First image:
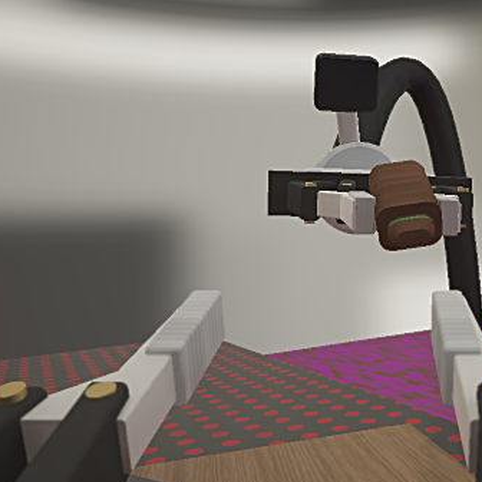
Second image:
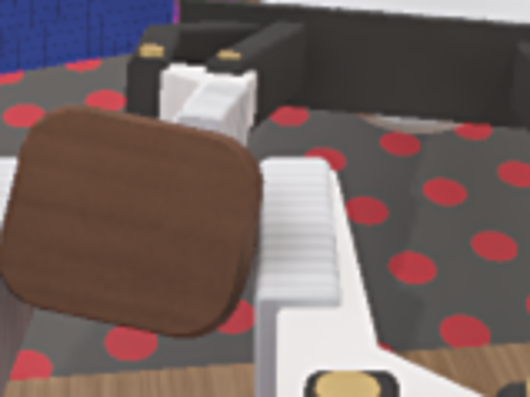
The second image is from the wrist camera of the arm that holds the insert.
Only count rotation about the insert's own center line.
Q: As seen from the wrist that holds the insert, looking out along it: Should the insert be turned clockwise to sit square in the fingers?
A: No
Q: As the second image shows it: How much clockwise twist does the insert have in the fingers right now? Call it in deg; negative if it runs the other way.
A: +11
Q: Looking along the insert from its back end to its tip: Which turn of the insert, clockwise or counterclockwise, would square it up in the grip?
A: Counterclockwise
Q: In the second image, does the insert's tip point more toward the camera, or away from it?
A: Away
